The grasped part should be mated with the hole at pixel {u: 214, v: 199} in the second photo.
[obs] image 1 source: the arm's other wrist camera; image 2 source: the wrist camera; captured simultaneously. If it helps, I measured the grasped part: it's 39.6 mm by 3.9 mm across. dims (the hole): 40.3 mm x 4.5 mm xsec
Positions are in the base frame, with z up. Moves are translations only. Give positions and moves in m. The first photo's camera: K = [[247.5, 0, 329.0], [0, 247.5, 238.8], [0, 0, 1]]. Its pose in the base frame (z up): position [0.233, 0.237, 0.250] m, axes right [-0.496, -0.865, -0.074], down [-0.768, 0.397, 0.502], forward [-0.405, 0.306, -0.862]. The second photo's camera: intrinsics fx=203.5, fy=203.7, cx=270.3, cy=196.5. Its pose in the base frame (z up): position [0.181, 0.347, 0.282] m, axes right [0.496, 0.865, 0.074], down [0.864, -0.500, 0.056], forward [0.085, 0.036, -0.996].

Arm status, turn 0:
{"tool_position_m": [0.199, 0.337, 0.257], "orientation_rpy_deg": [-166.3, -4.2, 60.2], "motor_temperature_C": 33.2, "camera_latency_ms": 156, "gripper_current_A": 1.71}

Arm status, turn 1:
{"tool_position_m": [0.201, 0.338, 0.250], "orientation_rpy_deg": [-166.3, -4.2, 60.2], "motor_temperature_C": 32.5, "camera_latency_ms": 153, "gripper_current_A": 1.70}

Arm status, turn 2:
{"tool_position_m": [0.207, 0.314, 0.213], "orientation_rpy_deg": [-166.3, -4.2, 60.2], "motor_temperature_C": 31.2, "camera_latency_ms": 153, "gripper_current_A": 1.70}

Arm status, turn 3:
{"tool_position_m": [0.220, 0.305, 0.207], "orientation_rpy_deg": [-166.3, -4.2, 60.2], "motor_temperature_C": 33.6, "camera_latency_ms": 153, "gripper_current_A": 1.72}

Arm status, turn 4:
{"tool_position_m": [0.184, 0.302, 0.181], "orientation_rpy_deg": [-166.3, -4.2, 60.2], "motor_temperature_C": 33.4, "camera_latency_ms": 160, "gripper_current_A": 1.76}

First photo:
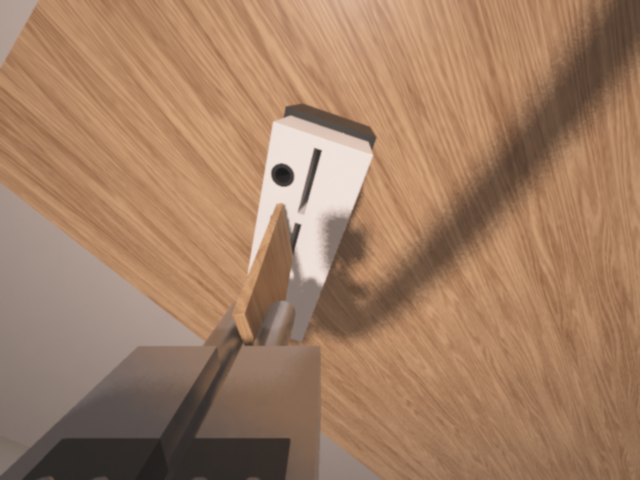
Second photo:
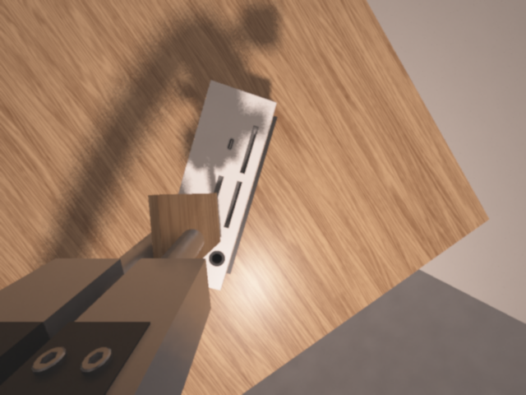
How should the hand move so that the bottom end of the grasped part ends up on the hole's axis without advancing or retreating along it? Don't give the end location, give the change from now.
[-0.014, 0.006, 0.000]

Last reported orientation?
[-166.3, -4.2, 60.2]
